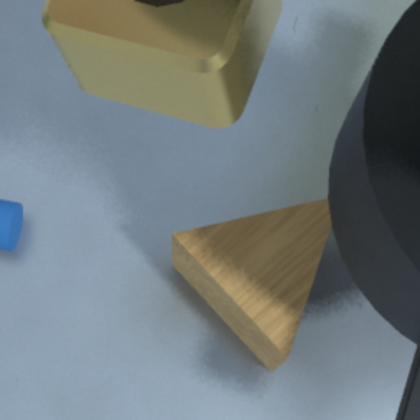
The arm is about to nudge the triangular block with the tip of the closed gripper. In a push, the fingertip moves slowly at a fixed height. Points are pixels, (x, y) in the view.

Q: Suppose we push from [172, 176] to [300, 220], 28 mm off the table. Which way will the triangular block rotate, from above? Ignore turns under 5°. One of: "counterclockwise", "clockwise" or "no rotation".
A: clockwise
